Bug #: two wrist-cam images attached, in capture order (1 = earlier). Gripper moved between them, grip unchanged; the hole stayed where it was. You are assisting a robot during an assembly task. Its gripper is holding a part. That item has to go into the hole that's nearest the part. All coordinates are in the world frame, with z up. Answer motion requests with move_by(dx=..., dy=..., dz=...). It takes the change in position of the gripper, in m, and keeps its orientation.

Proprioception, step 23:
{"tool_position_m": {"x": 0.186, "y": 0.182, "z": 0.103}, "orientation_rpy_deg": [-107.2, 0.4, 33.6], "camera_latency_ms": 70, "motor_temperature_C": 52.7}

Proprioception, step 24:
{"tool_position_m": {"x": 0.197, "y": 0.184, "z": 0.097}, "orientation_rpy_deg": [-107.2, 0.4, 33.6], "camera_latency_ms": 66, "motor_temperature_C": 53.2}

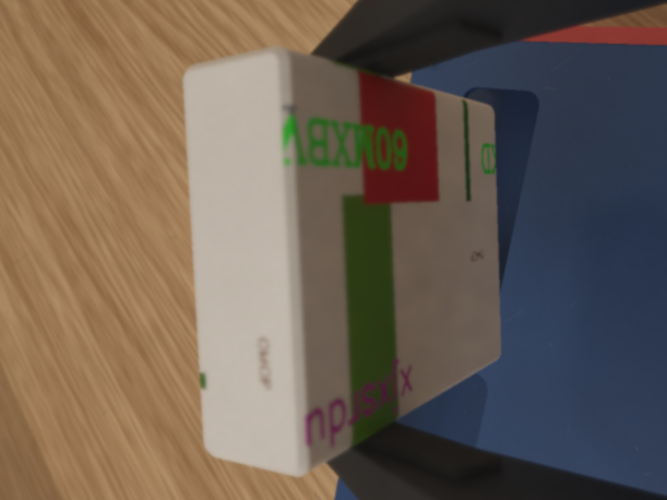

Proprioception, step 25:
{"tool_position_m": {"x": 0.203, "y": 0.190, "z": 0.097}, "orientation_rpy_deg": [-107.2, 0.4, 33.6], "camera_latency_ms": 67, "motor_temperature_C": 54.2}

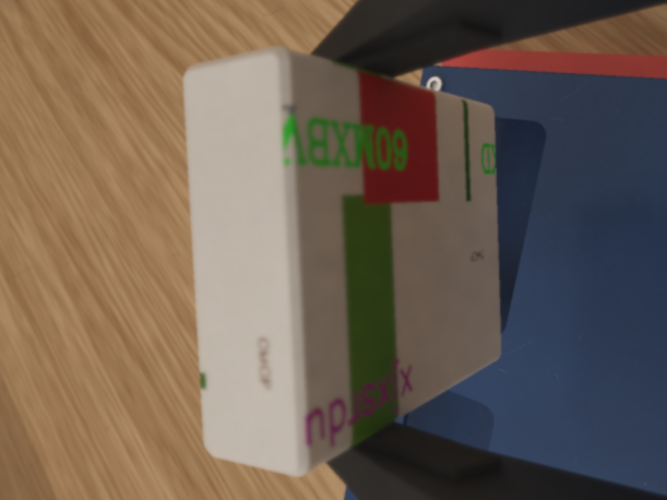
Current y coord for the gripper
0.190
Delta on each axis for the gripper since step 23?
{"x": 0.017, "y": 0.008, "z": -0.006}
